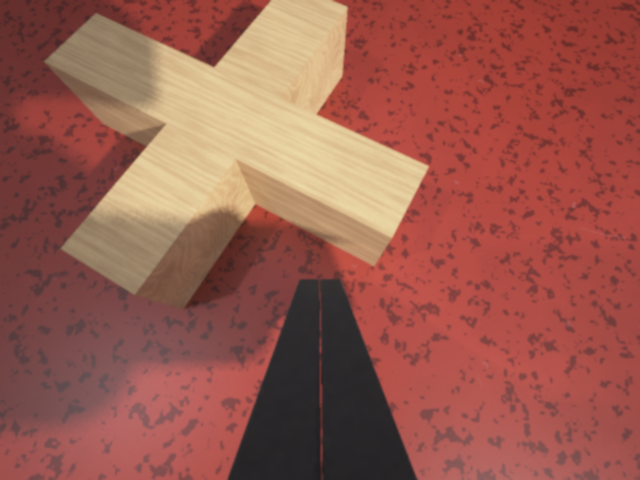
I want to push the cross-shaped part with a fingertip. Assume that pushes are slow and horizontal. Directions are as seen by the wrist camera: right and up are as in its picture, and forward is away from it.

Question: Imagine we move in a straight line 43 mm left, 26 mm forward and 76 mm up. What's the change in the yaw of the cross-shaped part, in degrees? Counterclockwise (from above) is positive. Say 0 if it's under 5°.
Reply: 0
